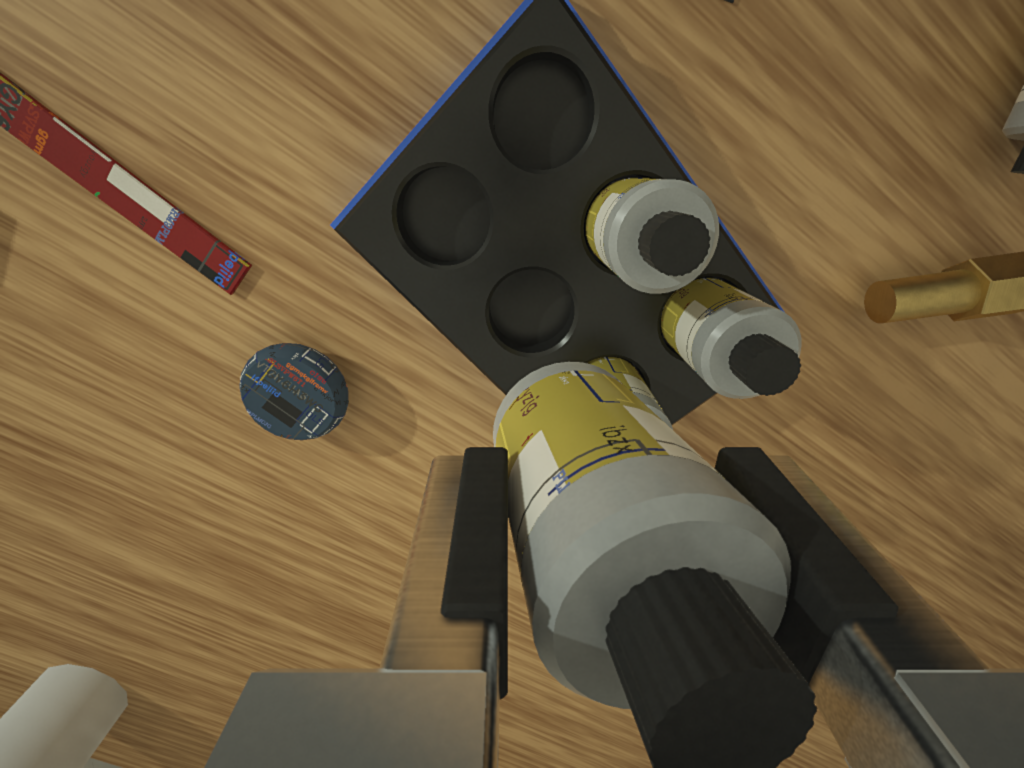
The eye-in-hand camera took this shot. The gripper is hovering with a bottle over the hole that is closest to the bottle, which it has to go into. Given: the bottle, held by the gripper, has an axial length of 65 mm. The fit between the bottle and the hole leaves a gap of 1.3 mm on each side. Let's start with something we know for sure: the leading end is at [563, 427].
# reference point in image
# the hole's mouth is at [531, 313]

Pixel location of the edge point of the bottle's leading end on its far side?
[573, 479]

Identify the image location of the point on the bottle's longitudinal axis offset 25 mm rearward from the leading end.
[597, 489]

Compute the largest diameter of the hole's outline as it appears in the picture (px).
87

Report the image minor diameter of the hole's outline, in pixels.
83

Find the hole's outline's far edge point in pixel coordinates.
[539, 353]

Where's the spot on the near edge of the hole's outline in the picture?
[523, 271]

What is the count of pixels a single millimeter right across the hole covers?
2.5

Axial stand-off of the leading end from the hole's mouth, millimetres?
88.9 mm

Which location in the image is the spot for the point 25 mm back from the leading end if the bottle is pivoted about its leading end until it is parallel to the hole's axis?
[578, 500]

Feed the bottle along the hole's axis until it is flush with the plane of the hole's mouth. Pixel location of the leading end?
[539, 315]

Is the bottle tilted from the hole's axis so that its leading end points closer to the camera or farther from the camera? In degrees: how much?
3° farther

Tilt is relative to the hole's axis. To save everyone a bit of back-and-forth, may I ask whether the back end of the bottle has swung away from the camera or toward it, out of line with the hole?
Toward
